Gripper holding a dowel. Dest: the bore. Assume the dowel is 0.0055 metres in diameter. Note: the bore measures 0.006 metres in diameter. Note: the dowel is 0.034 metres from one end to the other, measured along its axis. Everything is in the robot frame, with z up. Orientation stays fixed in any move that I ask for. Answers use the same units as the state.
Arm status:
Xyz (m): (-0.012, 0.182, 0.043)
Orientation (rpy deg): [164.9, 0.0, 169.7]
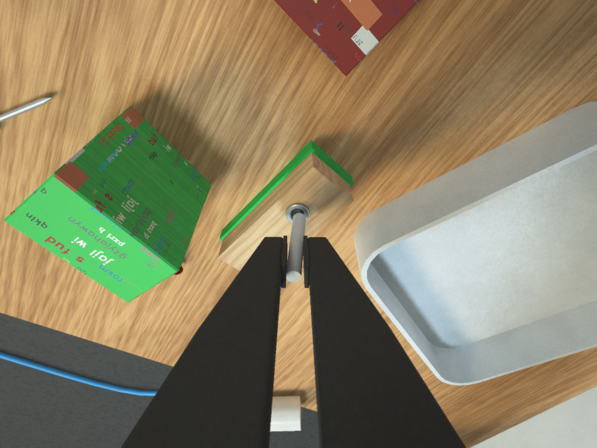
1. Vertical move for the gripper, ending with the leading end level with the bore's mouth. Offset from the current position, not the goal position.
(0.000, 0.000, -0.002)

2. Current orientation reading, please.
[164.9, 0.0, 169.7]
